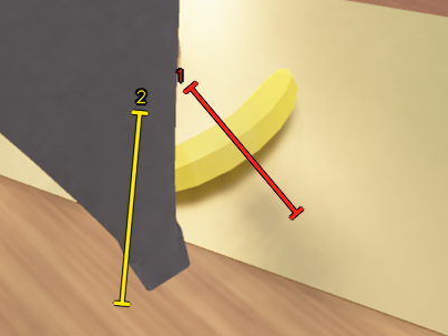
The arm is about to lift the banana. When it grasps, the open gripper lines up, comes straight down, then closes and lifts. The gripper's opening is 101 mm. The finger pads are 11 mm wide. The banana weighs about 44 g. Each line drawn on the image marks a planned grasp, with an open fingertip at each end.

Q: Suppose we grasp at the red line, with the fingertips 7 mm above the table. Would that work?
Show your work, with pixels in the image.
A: Open fingertips: [190, 87] and [296, 213]
Way in: clear.
The fingers overlap it by 16 mm from their tips.
Width at the pads: 28 mm
Once gripped, the pads press on it about 10° from head-on.
Weight: about 44 g
Center of mass: [233, 131], 5 mm horizontally from the middle of where it's gripped
The pads can hold that.
Answer: Yes.
